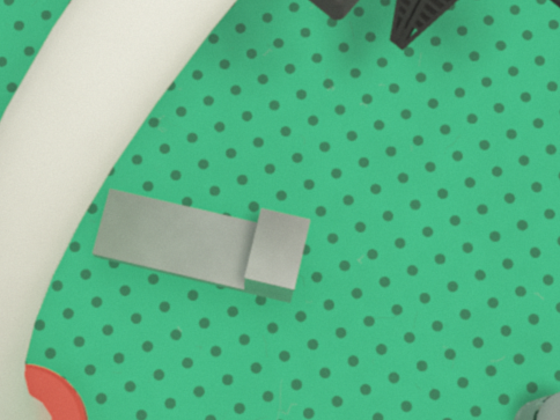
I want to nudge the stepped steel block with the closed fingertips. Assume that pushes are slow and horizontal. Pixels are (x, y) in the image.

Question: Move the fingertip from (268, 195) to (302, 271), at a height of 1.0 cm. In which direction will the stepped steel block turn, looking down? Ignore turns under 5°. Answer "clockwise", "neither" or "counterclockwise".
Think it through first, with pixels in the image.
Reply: In the image, it goes mostly down.
The center of mass is at (234, 250).
The push's line passes right of the center of mass.
Pushing down, right of the center of mass, turns it clockwise.
Answer: clockwise
